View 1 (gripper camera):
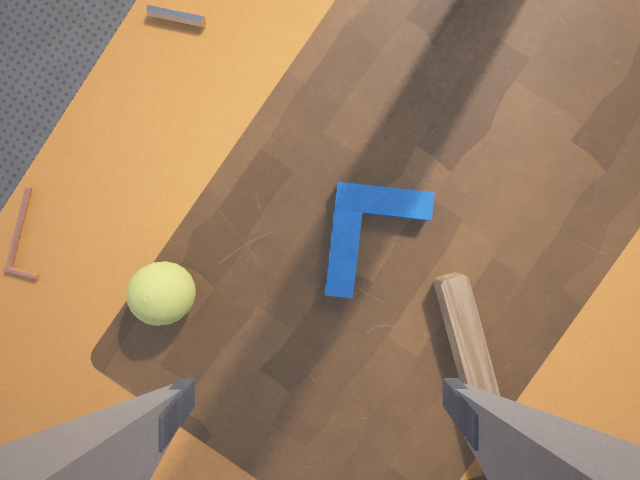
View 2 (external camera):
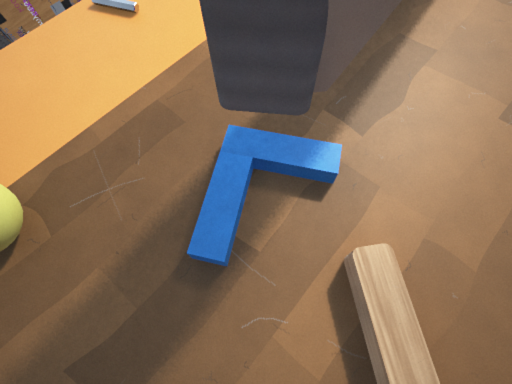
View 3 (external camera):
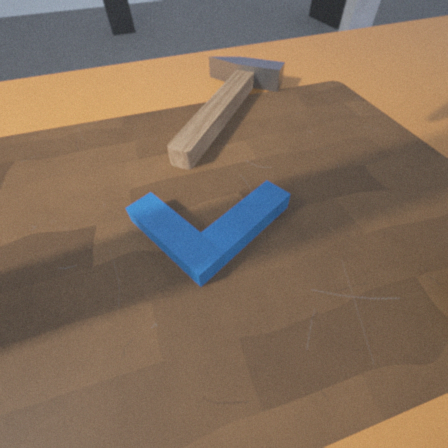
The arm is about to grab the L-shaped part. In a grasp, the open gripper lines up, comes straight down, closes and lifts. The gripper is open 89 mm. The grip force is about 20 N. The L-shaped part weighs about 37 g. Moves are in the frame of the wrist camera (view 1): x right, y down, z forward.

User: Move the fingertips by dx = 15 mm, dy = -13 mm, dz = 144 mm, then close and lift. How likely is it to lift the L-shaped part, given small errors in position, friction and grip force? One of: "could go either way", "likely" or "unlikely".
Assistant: likely

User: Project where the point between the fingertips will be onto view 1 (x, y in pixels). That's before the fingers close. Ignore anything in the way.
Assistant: [339, 294]

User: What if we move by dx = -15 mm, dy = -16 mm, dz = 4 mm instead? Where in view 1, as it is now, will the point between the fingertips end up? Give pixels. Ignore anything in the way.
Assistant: [277, 343]

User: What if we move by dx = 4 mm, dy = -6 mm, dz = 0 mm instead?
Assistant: [330, 374]
